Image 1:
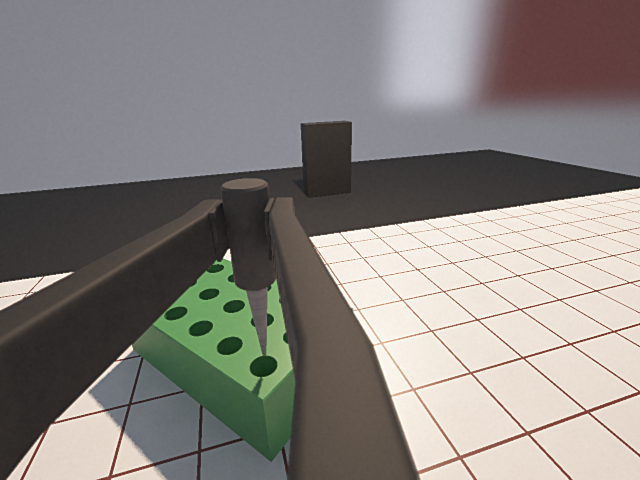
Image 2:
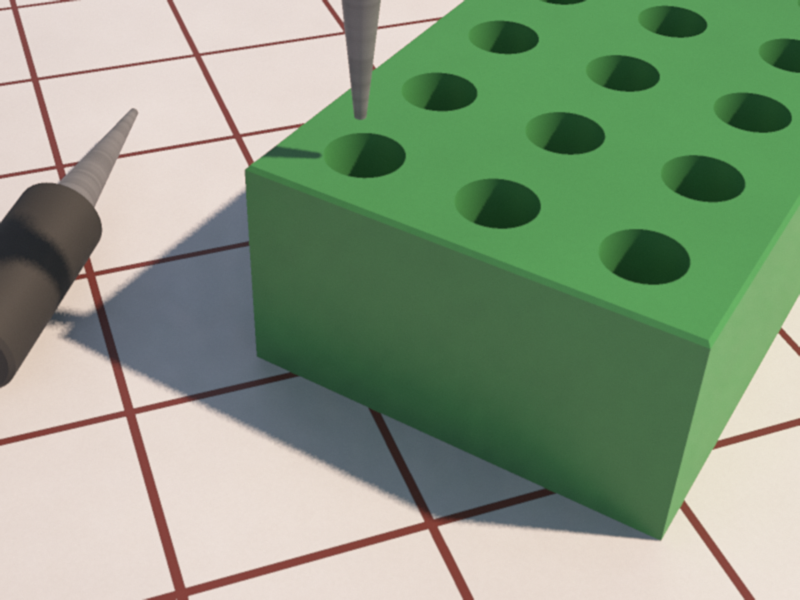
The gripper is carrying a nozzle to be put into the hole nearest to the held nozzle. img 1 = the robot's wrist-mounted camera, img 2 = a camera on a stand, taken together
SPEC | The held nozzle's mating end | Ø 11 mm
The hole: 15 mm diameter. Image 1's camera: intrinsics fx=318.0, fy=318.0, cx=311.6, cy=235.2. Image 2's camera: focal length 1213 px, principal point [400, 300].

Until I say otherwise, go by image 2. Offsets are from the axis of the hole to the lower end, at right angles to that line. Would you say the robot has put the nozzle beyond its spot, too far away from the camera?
No
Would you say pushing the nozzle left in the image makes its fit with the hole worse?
Yes
